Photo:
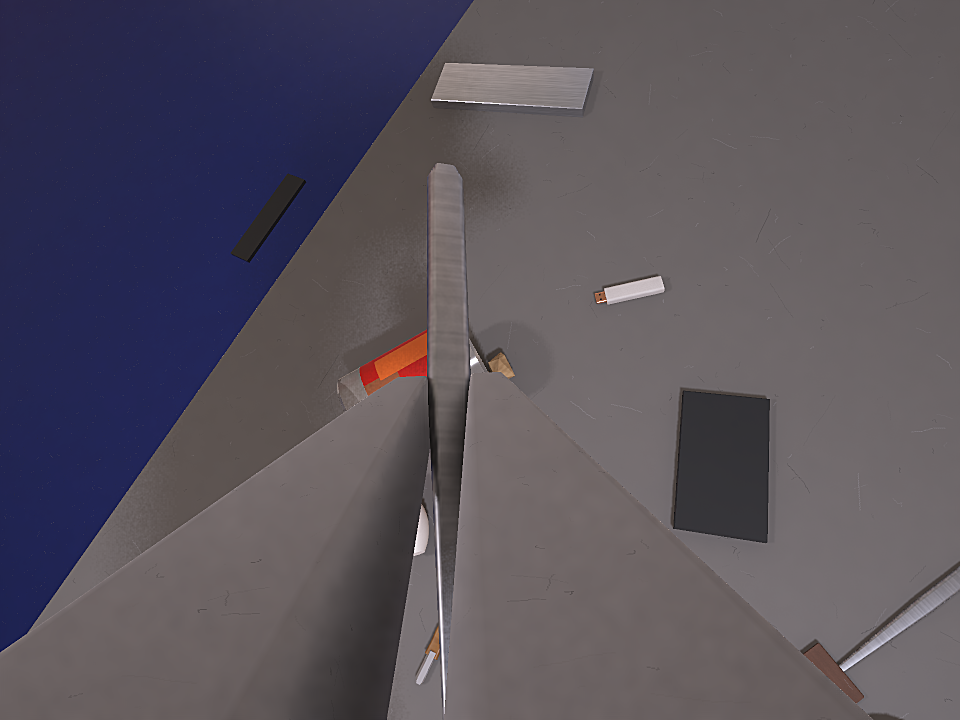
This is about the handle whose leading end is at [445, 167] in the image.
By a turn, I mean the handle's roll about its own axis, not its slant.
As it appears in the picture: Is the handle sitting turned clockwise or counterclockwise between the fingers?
Clockwise

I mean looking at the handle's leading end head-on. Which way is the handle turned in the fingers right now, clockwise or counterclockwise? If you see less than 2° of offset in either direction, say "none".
Counterclockwise
